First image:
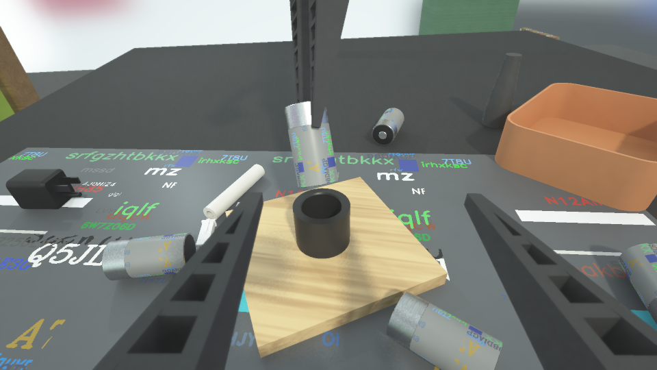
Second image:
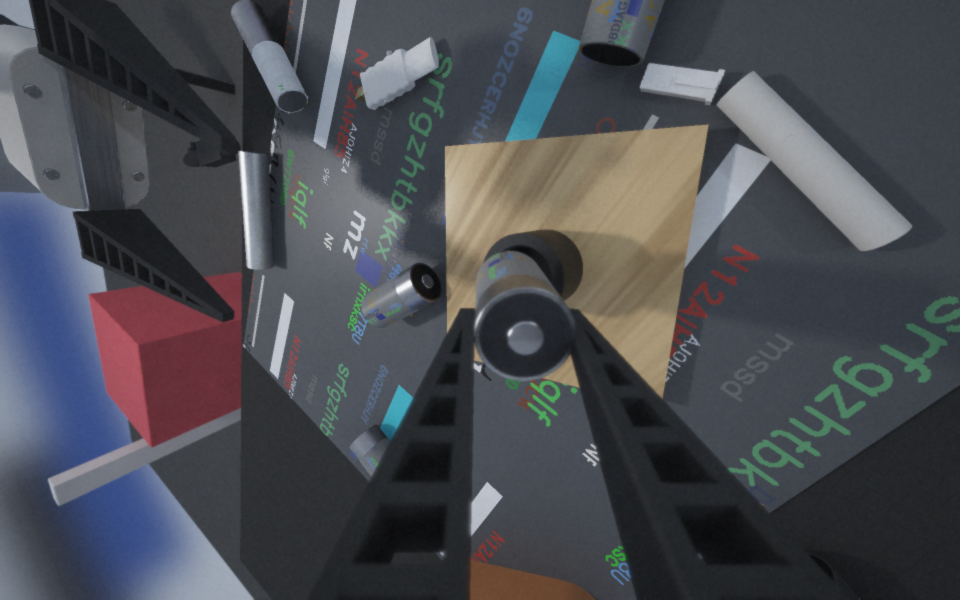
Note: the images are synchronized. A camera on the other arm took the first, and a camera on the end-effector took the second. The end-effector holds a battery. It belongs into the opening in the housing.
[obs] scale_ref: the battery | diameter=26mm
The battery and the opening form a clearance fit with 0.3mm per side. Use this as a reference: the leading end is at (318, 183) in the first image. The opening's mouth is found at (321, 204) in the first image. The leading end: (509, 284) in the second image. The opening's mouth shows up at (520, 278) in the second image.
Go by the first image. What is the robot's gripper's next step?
Swing the battery's rear end 6.8 deg to the right and 29.5 deg nearer to the camera, pivoting on its leading end. Move the battery 1.4 mm to the right and 1.8 mm nearer to the camera. Then guide it straight in.
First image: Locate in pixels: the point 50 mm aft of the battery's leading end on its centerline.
(304, 105)
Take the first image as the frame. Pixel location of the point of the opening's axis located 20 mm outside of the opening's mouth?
(320, 179)
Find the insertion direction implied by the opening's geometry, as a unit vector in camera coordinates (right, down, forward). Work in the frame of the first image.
[0.03, 0.82, 0.57]
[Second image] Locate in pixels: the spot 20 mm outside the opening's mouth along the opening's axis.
(499, 287)
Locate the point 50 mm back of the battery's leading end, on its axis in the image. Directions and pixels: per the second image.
(525, 337)
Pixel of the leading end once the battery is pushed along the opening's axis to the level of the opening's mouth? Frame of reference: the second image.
(525, 277)
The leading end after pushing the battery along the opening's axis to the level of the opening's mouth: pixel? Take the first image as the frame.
(319, 203)
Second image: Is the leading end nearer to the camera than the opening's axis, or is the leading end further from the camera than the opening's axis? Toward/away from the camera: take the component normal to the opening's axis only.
Nearer
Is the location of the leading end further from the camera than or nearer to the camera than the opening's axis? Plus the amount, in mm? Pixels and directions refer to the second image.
Nearer, 2.3 mm
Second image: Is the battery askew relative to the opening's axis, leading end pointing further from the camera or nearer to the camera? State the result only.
Further
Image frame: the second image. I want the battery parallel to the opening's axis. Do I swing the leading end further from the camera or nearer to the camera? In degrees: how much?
Nearer, 25.8 deg
